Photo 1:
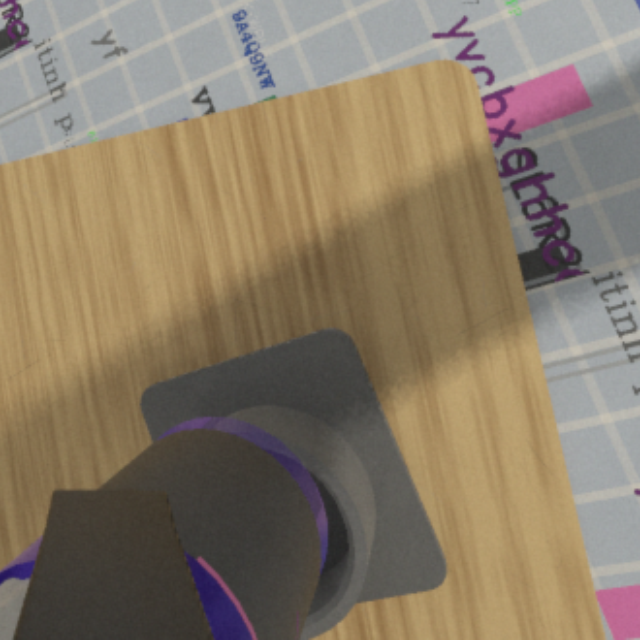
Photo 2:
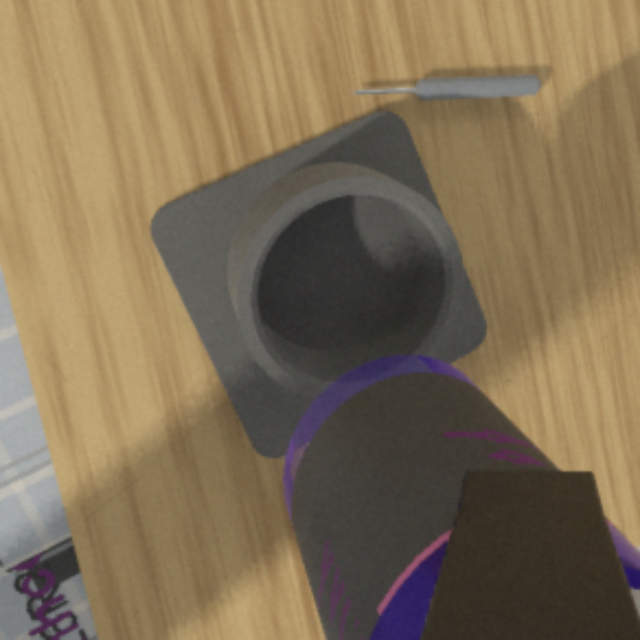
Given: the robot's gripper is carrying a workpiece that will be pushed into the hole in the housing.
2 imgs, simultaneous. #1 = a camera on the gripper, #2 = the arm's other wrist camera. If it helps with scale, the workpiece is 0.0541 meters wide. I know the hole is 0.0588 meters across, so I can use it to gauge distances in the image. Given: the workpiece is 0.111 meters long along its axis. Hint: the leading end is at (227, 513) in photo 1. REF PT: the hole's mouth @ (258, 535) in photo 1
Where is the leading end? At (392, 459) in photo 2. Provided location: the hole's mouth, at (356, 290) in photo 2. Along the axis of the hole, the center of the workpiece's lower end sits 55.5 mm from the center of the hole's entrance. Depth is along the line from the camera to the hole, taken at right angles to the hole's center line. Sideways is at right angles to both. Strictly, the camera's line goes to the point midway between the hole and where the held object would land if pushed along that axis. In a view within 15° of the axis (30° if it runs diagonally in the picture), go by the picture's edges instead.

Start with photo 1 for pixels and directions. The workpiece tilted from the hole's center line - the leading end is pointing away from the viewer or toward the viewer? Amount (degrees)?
0°
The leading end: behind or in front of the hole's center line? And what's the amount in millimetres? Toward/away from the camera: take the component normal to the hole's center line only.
in front, 26.2 mm
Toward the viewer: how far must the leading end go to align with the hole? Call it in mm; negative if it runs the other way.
-26.2
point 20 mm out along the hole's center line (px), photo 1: (244, 559)
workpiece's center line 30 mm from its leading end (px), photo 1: (196, 558)
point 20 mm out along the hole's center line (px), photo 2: (371, 308)
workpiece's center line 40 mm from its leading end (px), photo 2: (443, 543)
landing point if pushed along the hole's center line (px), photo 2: (346, 381)
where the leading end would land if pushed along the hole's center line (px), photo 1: (268, 454)
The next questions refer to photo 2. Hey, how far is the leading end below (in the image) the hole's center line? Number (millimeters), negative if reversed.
28.1
